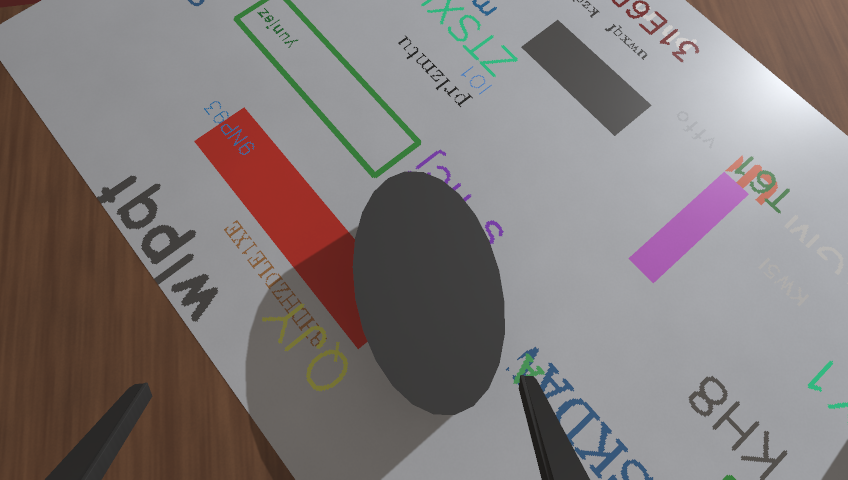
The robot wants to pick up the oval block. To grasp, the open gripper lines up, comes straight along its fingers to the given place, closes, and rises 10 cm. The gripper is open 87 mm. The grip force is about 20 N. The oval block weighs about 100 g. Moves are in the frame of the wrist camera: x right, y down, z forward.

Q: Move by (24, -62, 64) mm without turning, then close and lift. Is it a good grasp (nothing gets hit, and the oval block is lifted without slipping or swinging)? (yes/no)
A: no

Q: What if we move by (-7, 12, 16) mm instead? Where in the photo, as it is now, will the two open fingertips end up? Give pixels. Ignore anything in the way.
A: (156, 417) and (481, 410)

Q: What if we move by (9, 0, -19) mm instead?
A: (146, 417) and (583, 407)
